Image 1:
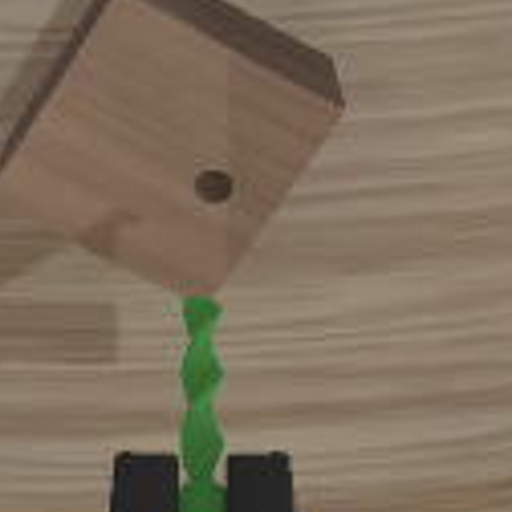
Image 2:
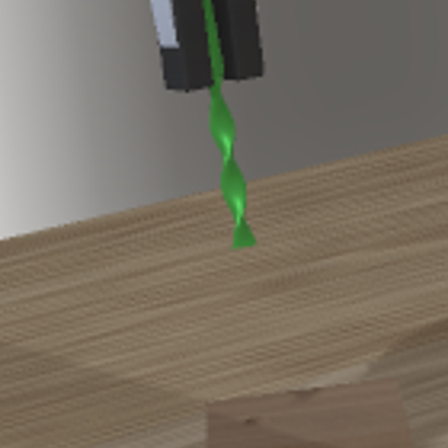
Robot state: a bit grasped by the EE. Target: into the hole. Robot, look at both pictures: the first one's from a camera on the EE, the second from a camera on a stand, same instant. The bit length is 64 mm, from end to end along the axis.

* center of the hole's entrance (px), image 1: (213, 186)
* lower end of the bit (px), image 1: (202, 303)
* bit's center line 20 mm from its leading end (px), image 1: (202, 402)
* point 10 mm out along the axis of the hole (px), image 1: (213, 215)
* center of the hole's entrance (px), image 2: (259, 420)
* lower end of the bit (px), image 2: (244, 246)
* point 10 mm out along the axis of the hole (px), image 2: (253, 374)
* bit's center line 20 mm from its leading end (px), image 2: (226, 150)
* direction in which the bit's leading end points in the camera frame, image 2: [0.18, 0.97, 0.18]
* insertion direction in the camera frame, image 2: [0.11, 0.96, 0.27]
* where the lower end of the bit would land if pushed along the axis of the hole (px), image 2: (267, 418)
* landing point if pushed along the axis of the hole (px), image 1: (202, 183)

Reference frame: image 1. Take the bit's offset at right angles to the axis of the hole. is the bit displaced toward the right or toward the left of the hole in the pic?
toward the left

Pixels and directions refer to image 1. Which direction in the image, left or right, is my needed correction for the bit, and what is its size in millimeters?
Right, 1.7 mm

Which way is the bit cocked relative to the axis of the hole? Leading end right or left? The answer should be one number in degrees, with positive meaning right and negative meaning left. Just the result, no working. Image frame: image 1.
0

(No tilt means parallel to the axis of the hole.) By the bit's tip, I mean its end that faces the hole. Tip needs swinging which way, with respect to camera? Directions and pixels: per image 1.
Away from the camera.

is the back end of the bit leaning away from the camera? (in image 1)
yes
